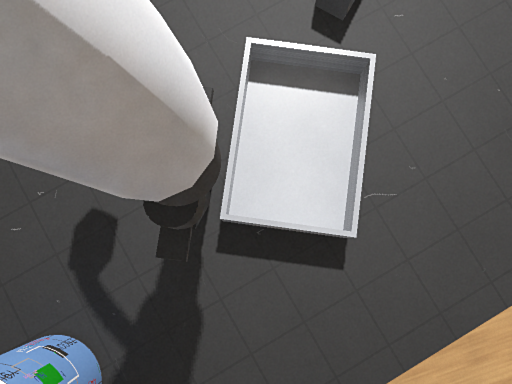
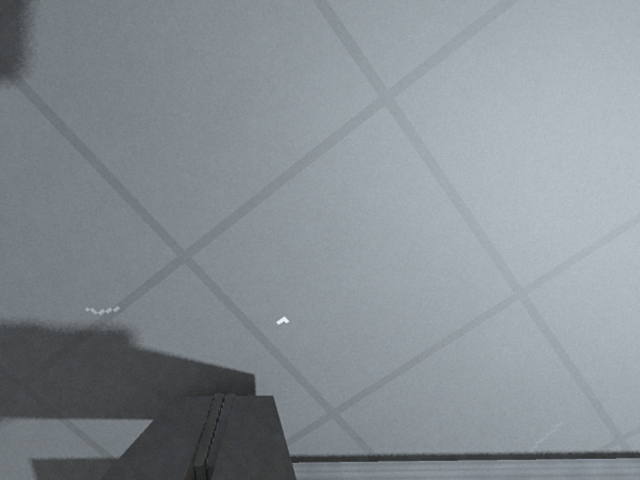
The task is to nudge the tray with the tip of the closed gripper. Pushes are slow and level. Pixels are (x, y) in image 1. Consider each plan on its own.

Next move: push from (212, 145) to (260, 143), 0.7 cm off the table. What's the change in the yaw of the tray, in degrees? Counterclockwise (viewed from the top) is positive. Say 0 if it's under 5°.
0

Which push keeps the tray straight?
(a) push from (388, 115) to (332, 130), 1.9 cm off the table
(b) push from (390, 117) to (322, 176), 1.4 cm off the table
(a)

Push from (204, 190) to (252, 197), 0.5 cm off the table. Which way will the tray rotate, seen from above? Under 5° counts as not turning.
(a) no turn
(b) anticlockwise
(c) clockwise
b

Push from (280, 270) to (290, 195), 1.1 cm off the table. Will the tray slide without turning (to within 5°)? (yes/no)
yes

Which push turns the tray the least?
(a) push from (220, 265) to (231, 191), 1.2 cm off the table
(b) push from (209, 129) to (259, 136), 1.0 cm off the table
(b)

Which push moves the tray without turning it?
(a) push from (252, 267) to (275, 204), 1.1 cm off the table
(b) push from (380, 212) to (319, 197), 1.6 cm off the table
(a)
